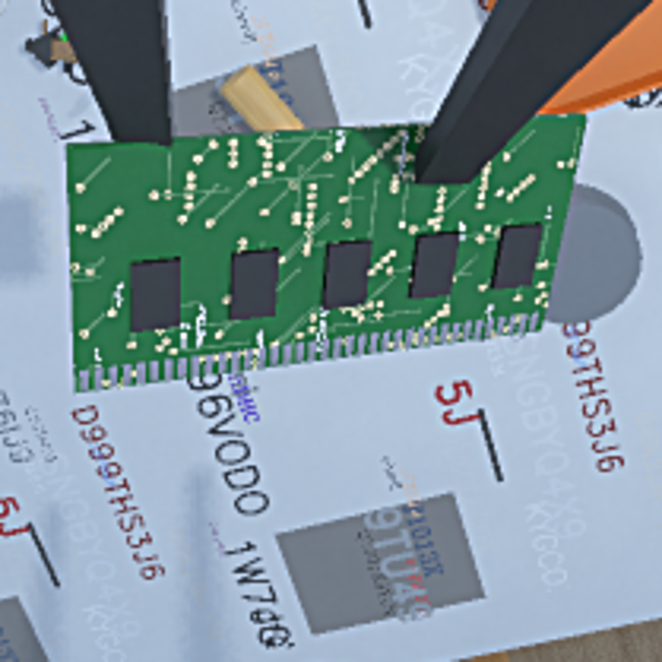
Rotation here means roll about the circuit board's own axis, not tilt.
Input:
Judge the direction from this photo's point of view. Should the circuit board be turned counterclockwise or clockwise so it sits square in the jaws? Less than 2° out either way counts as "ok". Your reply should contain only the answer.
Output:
Clockwise

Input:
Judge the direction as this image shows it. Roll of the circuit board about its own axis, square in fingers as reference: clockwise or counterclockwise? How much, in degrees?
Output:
14° counterclockwise

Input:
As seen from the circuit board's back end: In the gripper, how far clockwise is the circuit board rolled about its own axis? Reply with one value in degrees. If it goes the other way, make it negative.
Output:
-14

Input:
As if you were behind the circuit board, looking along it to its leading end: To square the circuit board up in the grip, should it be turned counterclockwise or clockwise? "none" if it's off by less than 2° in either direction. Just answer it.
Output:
Clockwise
